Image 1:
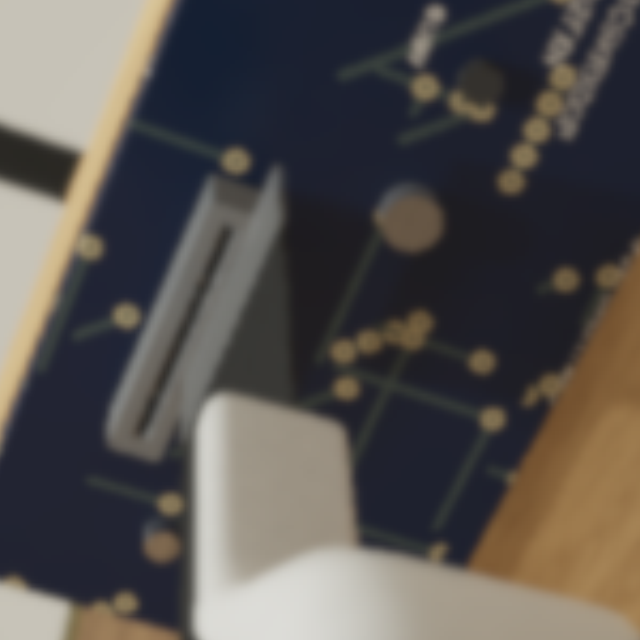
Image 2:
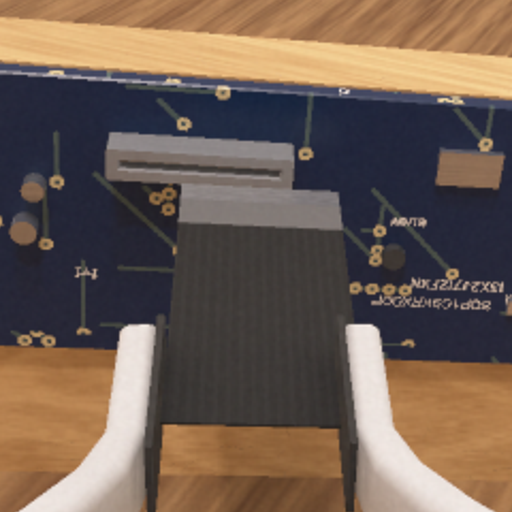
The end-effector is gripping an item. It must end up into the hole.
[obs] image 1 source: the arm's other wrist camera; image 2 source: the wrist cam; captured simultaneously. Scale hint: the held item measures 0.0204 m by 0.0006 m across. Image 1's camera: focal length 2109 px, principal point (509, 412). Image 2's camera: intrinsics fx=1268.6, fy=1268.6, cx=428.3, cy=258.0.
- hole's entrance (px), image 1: (184, 336)
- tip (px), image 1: (231, 274)
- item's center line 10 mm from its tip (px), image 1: (232, 337)
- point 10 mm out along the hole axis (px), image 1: (182, 400)
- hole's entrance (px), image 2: (200, 170)
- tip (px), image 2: (260, 189)
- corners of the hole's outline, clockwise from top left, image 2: (119, 162), (280, 171), (279, 178), (119, 168)
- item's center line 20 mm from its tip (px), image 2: (262, 270)
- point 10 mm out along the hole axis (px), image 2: (198, 207)
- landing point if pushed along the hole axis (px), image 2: (260, 180)
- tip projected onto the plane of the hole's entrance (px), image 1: (231, 260)
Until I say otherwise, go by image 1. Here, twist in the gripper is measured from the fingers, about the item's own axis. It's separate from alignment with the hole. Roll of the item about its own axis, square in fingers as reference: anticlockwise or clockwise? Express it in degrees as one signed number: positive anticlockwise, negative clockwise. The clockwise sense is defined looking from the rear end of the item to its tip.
-3
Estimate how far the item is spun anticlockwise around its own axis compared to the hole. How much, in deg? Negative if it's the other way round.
0
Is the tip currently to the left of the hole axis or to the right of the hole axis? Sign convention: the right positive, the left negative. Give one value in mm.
3.7
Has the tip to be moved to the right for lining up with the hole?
no
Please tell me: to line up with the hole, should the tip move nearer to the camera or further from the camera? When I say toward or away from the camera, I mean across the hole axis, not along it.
further
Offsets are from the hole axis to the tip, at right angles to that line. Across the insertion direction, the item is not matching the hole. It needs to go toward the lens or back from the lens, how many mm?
Back from the lens, 7.0 mm.
